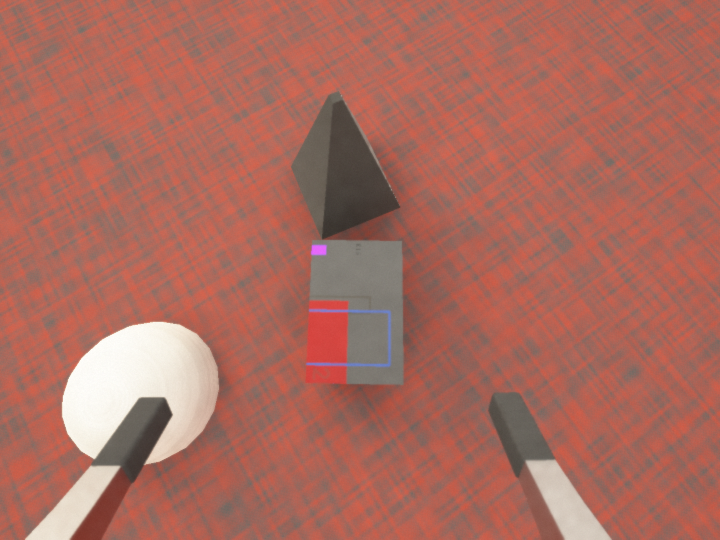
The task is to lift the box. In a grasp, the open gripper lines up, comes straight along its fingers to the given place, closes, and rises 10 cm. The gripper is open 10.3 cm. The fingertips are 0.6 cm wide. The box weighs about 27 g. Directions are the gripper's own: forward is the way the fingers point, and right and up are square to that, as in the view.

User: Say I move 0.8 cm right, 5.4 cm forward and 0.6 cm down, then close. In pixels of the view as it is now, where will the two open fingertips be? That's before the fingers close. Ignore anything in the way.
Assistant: [249, 319] and [463, 316]

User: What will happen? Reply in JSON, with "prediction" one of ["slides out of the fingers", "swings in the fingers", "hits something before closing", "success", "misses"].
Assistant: {"prediction": "success"}

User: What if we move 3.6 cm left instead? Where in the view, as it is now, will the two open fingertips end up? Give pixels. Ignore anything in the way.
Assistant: [57, 407] and [376, 403]

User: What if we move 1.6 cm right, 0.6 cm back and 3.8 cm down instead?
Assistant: [235, 490] and [519, 486]

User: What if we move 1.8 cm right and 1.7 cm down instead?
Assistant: [237, 438] and [533, 434]

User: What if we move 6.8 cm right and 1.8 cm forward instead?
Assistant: [377, 362] and [654, 359]

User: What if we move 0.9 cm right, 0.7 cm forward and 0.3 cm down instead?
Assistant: [208, 393] and [505, 390]

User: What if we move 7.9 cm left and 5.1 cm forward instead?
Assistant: [54, 314] and [277, 311]

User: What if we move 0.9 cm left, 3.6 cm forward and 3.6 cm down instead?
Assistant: [211, 394] and [429, 391]

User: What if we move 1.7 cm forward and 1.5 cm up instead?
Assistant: [183, 335] and [479, 331]
